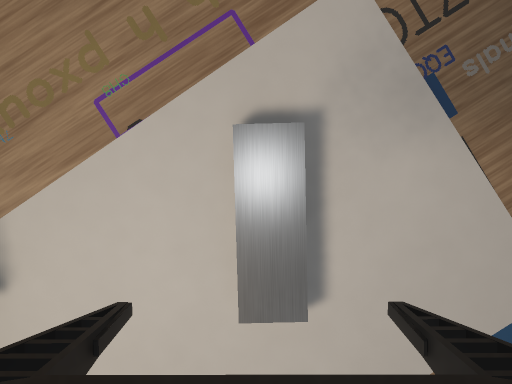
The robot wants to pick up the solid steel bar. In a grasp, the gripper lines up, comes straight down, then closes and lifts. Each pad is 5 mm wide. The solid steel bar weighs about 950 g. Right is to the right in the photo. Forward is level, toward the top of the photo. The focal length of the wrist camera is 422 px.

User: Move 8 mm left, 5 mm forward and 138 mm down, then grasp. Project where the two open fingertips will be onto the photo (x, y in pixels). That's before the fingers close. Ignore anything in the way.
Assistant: (181, 228) and (313, 228)

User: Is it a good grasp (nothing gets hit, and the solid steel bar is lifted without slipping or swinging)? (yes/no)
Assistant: yes

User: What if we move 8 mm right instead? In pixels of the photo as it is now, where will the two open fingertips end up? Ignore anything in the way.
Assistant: (155, 308) and (411, 308)

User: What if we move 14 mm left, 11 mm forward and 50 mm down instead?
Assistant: (133, 247) and (323, 246)

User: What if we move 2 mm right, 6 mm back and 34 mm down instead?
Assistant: (160, 295) and (367, 295)

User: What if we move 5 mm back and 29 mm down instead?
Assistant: (153, 296) and (365, 295)

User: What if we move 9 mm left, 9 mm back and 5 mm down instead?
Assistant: (111, 329) and (356, 328)

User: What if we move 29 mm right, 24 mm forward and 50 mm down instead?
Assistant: (227, 219) and (419, 218)

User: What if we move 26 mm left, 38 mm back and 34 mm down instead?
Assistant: (98, 366) and (301, 366)
